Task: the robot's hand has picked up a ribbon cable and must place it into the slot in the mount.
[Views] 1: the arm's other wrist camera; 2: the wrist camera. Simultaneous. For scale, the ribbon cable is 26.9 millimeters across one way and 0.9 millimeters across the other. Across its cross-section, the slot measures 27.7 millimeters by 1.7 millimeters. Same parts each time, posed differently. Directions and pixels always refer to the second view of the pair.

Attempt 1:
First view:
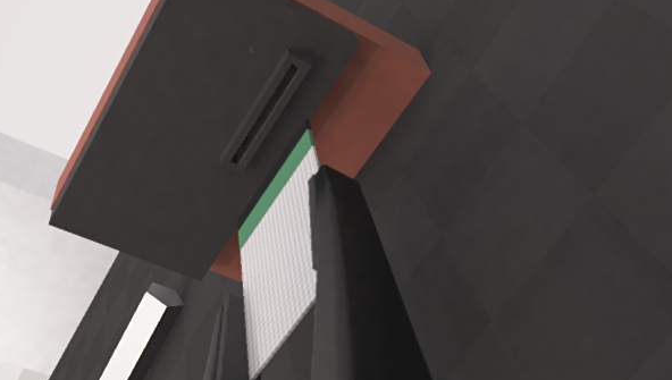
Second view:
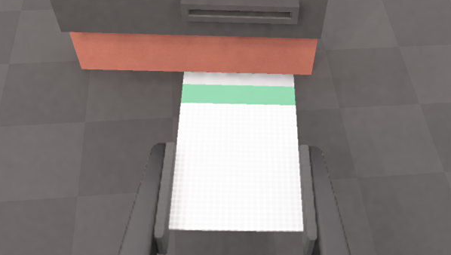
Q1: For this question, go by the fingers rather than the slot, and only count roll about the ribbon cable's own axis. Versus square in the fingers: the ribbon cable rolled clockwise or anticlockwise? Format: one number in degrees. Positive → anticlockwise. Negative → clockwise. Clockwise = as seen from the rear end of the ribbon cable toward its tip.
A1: 0
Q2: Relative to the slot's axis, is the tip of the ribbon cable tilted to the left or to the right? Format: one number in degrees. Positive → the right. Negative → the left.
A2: 0
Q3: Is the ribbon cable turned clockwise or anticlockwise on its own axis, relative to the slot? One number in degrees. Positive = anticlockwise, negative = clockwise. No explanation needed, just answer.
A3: 0
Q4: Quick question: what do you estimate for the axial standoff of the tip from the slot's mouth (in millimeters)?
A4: 22

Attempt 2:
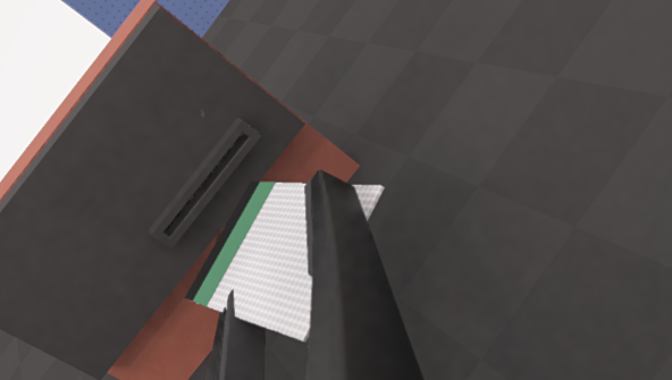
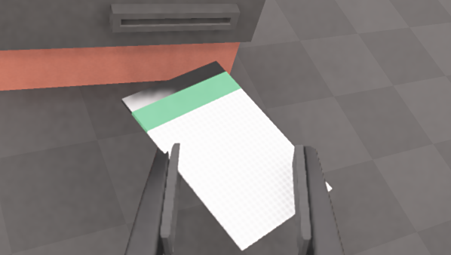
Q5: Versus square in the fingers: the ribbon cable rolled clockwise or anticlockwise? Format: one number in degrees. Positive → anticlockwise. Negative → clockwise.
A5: -17
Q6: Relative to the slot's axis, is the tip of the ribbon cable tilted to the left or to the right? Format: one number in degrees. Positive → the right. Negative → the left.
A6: -20
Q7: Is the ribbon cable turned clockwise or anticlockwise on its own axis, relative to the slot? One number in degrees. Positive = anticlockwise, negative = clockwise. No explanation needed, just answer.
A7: 0
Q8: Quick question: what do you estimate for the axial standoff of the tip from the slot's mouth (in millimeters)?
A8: 16

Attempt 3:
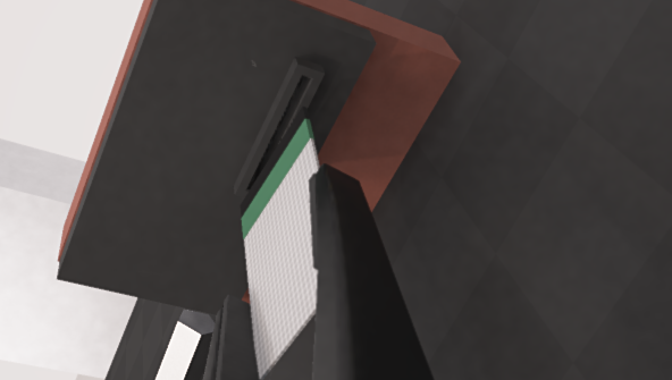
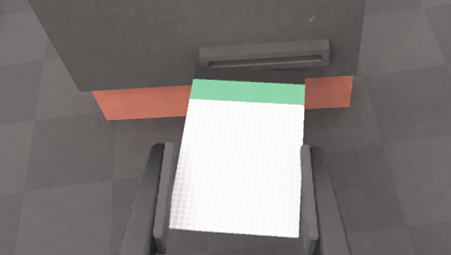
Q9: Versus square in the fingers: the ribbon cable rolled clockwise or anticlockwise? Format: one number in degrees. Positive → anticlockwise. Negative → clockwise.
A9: 3
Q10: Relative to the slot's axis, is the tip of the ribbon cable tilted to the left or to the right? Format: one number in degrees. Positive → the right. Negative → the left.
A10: 5
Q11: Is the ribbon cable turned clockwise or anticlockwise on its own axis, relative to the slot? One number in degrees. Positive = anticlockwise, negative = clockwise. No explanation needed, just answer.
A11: -3
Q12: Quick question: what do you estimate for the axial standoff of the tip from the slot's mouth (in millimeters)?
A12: 3

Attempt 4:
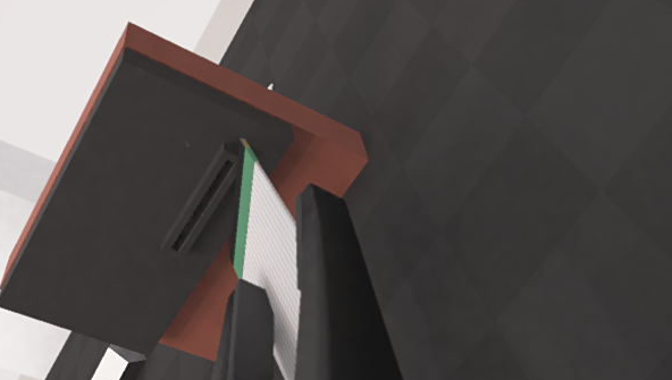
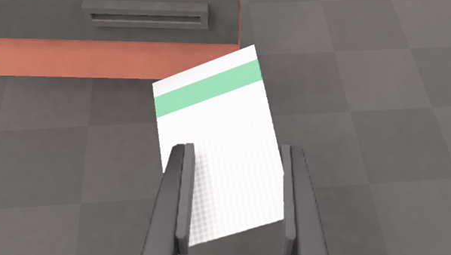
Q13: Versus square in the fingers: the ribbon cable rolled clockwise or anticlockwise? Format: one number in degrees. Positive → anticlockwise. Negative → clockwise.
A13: 22
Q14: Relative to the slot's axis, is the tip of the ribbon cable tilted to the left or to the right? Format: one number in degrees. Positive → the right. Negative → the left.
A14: -12
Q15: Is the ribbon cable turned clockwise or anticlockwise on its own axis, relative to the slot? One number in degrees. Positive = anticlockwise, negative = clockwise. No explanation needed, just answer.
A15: 23
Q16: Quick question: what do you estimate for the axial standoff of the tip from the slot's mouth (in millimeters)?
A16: 16
